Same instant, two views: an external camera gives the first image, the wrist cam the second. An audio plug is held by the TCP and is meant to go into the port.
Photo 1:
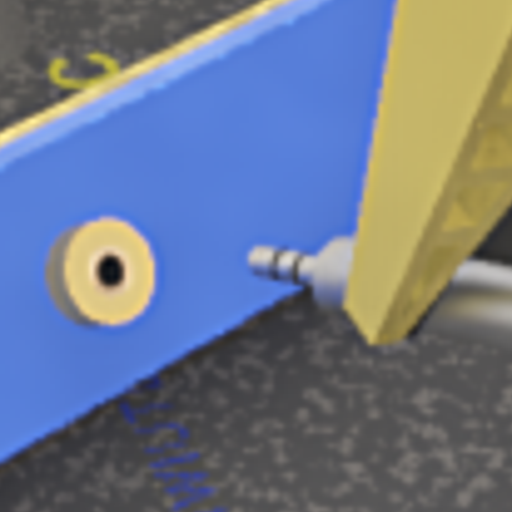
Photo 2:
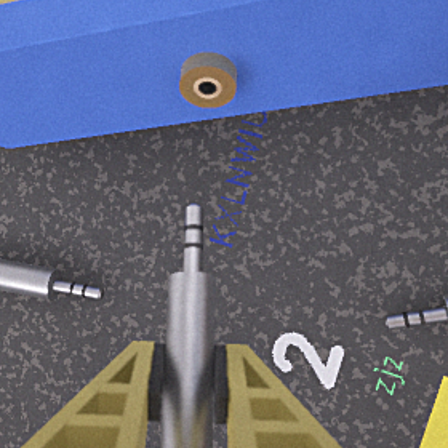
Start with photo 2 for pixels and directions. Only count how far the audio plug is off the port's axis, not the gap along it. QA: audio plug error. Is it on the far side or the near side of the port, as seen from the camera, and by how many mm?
Far side, 2 mm
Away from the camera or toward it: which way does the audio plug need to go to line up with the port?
toward
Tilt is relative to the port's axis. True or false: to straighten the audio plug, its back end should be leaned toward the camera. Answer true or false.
true
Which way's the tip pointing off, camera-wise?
Toward the camera.
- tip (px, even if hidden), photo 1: (258, 260)
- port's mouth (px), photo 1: (110, 271)
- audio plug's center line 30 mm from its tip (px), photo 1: (446, 297)
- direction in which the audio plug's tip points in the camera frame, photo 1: [-0.63, -0.04, 0.77]
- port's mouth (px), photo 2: (207, 88)
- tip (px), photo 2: (194, 206)
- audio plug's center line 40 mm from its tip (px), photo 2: (187, 429)
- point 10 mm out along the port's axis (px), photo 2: (204, 122)
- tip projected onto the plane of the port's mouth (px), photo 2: (206, 94)
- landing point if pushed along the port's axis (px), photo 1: (110, 287)
